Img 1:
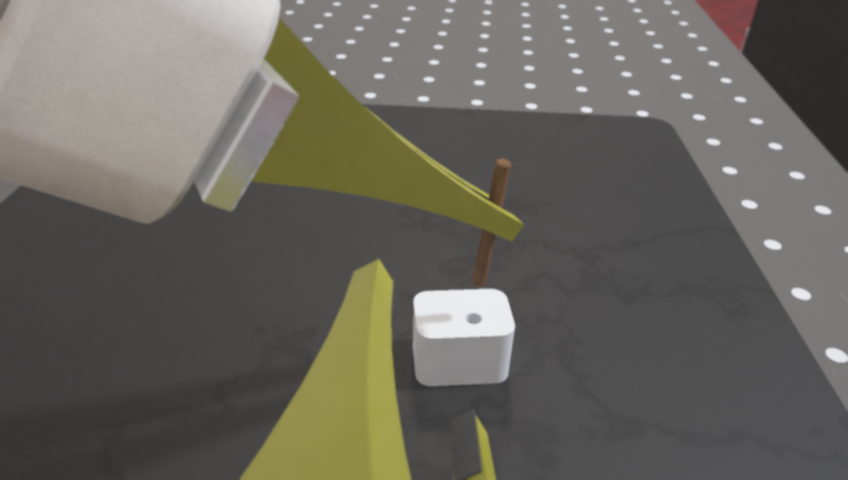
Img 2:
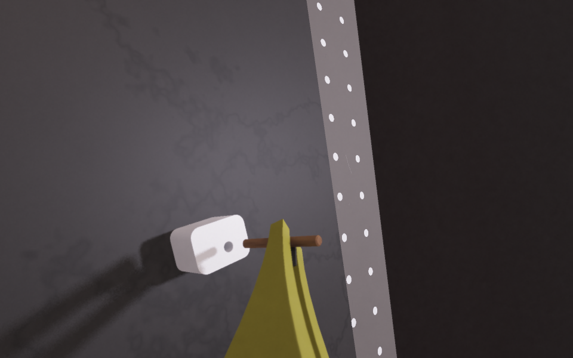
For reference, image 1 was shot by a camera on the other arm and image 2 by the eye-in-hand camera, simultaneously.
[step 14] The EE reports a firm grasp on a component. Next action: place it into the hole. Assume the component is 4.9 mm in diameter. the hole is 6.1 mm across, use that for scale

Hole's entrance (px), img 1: (473, 318)
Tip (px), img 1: (478, 283)
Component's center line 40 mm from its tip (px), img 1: (498, 185)
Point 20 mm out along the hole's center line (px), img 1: (477, 275)
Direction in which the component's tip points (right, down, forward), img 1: [-0.12, 0.82, 0.56]
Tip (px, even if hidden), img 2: (245, 243)
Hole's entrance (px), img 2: (228, 246)
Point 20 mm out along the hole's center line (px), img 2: (250, 247)
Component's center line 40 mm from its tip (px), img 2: (304, 241)
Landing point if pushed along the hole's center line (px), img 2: (229, 243)
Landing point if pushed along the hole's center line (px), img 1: (475, 315)
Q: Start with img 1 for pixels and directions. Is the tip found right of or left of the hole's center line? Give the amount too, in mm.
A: Right, 0.5 mm
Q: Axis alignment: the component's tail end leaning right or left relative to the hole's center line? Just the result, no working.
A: Right
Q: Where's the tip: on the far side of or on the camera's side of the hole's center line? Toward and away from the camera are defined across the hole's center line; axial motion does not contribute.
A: Far side
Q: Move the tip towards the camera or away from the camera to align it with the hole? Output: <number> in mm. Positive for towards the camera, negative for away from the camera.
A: 1.8
